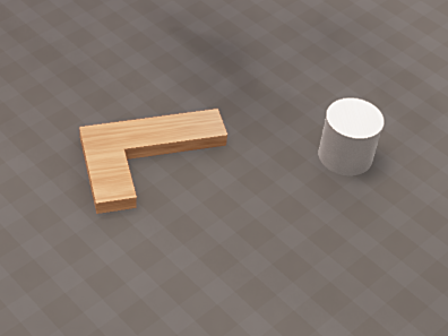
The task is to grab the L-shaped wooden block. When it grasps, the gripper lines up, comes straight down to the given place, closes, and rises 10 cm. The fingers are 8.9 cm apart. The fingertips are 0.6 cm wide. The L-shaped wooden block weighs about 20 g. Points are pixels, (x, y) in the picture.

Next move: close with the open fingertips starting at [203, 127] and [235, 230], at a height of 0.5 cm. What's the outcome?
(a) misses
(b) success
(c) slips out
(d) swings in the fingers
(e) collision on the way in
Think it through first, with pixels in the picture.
Way in: a finger hits the L-shaped wooden block at [207, 119].
Answer: e
